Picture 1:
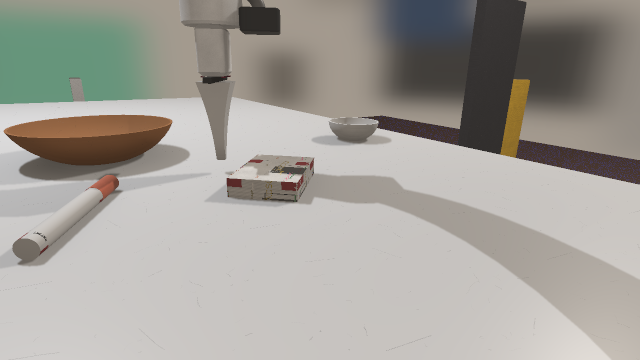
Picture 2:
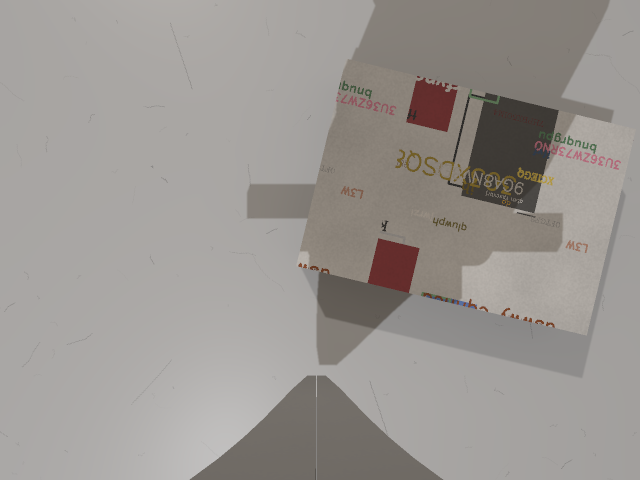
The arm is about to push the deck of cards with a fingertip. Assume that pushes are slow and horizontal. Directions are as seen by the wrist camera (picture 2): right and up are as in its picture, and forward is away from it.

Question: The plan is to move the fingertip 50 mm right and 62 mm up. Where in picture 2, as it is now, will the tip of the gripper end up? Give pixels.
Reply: [463, 206]

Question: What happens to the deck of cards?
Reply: It slides along with almost no turn.

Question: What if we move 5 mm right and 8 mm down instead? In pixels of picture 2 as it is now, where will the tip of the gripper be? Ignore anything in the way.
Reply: [331, 412]

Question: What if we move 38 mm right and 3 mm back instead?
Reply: [432, 392]

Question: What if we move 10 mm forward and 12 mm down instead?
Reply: [316, 411]
